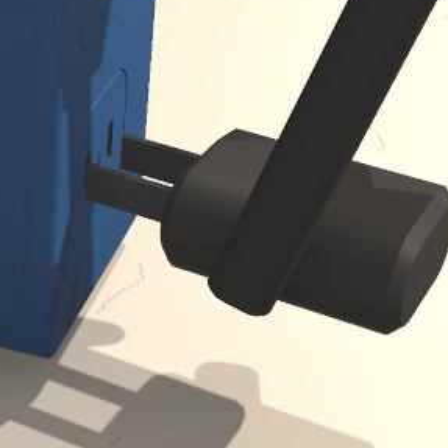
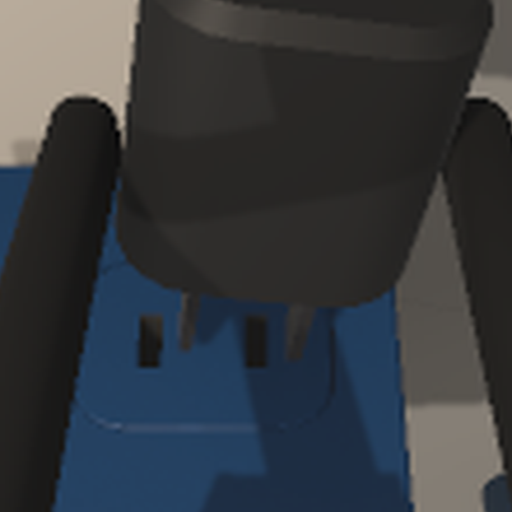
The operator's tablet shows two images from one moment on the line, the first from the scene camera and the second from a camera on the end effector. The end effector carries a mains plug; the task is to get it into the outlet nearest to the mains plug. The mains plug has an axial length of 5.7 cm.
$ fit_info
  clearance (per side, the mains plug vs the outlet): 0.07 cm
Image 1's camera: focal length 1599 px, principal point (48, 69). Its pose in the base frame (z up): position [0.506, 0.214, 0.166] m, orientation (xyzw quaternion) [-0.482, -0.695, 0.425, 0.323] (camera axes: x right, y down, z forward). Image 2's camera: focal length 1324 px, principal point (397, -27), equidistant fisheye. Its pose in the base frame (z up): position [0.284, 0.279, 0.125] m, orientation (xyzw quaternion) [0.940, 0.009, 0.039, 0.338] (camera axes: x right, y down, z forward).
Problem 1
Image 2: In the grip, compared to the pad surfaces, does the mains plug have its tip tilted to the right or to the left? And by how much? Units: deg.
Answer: Left, 9°
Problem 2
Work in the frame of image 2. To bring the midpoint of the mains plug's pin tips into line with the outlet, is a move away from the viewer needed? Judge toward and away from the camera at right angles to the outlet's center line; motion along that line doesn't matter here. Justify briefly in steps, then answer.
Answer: Image 2: tip at (239, 335), outlet at (203, 340)
Image 1: tip at (104, 165), outlet at (99, 156)
Let g be the gap along the axis, d the offset away from image 2's camera, and s the offset to the right in image 2
s ≈ 4.3 mm
In image 2 it looks 0.1 mm out along the axis: 0.57 g + 0.82 d - 0.02 s = 0.1
In image 1 it looks 1.3 mm out along the axis: 0.97 g + 0.14 d - 0.2 s = 1.3
Solving: g = 2.4 mm, d = -1.5 mm
So: Yes
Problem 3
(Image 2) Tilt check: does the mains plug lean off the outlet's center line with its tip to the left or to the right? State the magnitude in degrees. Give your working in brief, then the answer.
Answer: Tip at (239, 335)
50 mm back along its center line: (312, 21)
If it were straight, that would be at (216, 16)
The difference has a component of 95.1 px to the right
At about 11.04 px/mm, that's 95.1 / 11.04 = 8.6 mm
Its tail end leans asin(8.6 / 50) = 10° that way, so its tip points to the left
So: Left, 10°
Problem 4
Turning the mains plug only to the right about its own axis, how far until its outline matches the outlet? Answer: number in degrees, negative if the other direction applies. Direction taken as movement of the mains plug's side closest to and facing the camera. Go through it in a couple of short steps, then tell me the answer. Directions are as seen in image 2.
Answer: Across its tip, its midline runs from (179, 329) to (299, 341)
Matched to the outlet, that would run from (179, 330) to (299, 341)
So it's rolled about 0°
So: 0
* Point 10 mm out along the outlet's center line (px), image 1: (154, 167)
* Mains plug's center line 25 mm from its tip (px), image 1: (240, 206)
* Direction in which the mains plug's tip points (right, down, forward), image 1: [-0.87, -0.24, 0.42]
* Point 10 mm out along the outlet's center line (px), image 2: (197, 291)
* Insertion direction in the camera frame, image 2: [-0.04, 0.77, 0.64]
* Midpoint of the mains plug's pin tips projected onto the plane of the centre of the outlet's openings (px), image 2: (240, 347)
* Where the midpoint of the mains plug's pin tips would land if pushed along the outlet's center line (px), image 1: (91, 162)
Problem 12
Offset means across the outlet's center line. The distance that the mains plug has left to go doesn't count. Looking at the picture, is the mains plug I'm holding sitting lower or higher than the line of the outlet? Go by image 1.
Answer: lower
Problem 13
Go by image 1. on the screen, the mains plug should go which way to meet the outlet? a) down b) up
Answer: b
